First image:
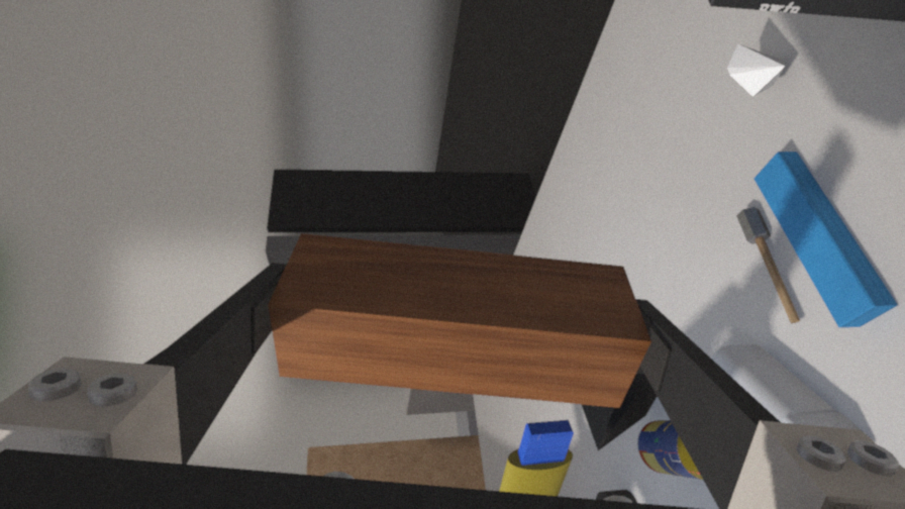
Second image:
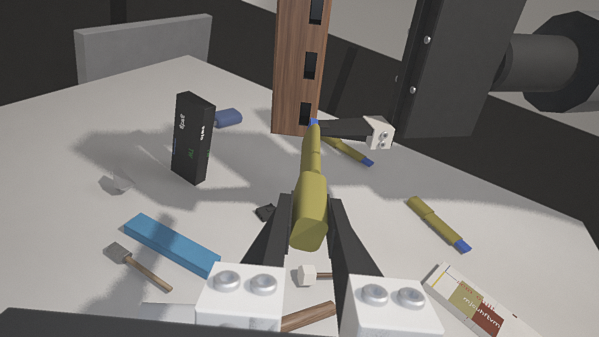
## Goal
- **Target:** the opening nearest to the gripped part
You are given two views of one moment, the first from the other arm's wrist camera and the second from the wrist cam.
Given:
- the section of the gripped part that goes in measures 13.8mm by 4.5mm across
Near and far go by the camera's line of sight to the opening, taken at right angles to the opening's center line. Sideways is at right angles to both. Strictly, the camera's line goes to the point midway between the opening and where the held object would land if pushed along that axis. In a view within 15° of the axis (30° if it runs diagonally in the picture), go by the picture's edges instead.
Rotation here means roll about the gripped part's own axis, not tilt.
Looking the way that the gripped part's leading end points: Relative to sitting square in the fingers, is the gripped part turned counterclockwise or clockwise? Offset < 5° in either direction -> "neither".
Clockwise
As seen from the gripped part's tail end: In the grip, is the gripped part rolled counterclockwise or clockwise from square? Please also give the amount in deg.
Clockwise, 11°
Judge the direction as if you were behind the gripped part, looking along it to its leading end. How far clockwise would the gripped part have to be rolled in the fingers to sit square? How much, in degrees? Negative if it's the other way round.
-11
